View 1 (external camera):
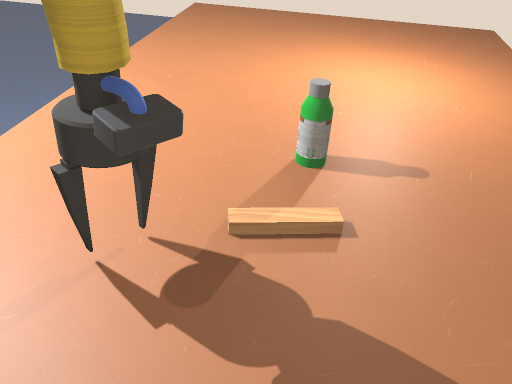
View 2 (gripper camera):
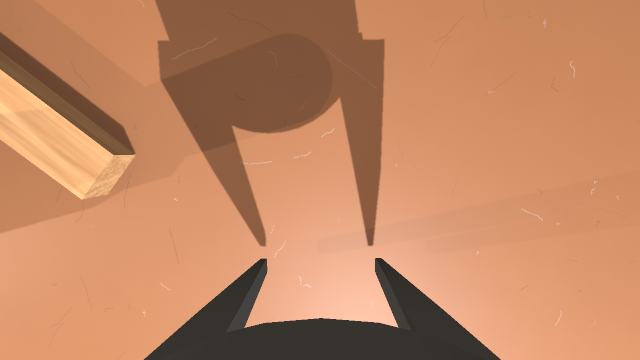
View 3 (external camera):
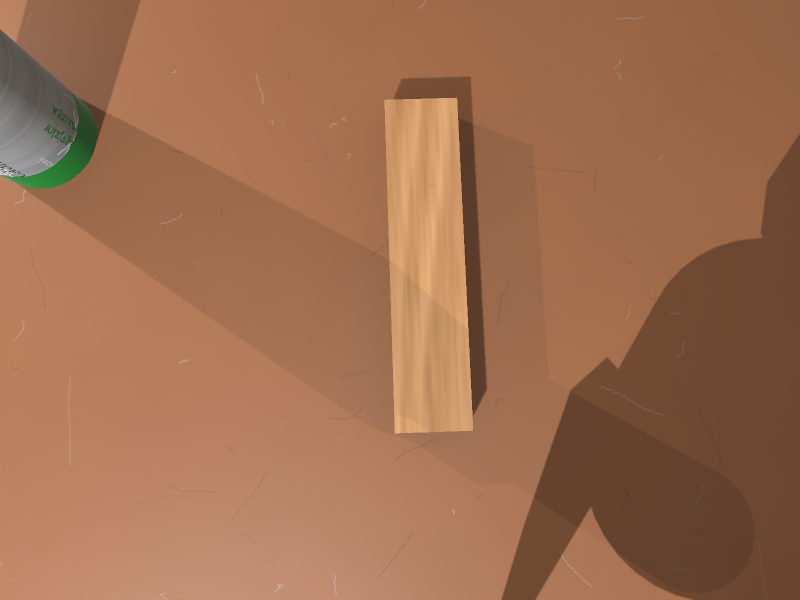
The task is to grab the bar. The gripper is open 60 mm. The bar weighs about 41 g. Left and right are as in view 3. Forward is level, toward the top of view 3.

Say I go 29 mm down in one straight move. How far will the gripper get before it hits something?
About 13 mm
